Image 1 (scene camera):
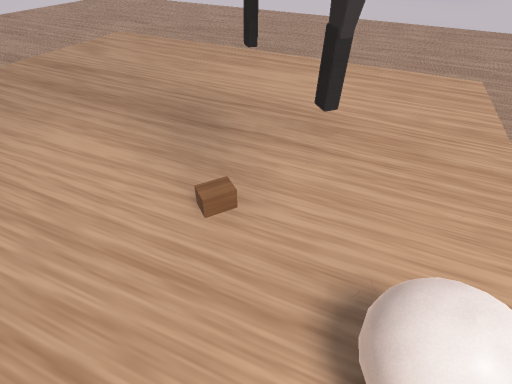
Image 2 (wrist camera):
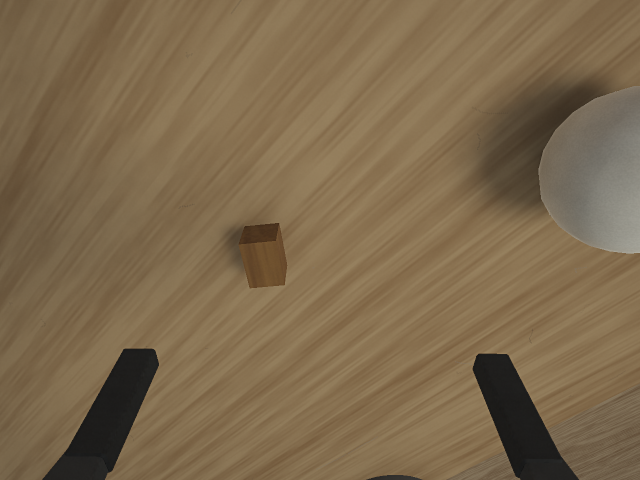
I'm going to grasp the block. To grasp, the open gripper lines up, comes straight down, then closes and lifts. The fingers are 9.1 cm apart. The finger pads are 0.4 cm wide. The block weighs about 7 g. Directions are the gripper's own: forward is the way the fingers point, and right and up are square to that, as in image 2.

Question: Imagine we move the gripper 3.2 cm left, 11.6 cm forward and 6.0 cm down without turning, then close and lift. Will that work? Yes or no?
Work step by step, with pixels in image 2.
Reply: Open fingertips: (190, 280) and (339, 282)
Their height above the table: 0.3 cm
Way in: clear.
Between the pads: nothing. They close 0.5 cm to the side of it.
Answer: No

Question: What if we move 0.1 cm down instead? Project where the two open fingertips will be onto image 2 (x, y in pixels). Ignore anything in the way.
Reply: (158, 359) and (473, 363)

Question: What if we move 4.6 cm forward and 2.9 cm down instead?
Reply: (208, 322) and (424, 325)

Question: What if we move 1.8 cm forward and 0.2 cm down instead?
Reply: (177, 319) and (455, 323)

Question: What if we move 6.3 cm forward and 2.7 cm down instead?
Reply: (217, 294) and (417, 297)

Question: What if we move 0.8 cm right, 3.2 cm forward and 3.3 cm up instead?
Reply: (198, 202) and (487, 207)

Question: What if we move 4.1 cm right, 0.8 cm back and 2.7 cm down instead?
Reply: (298, 440) and (595, 444)

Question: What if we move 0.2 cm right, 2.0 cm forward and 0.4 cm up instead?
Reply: (182, 301) and (461, 306)
